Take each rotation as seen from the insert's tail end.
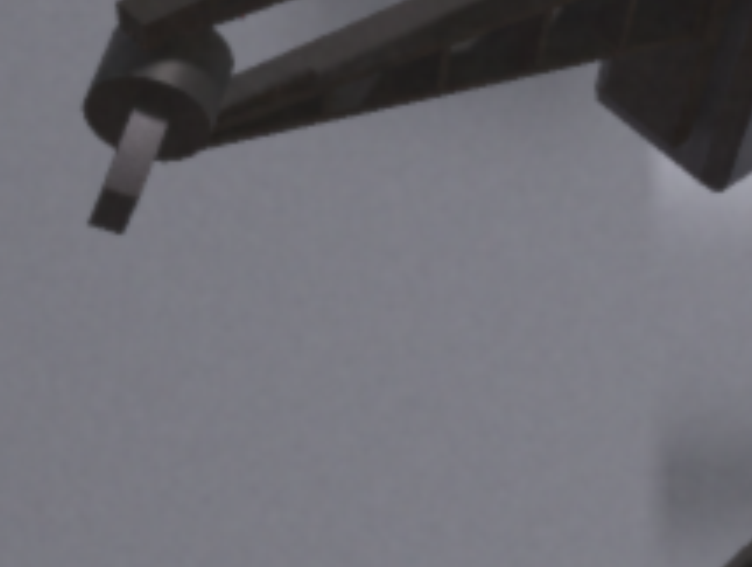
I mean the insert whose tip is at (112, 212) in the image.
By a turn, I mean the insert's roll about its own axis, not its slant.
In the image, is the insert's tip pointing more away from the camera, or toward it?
Toward
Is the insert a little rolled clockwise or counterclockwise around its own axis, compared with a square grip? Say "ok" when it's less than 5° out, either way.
Counterclockwise
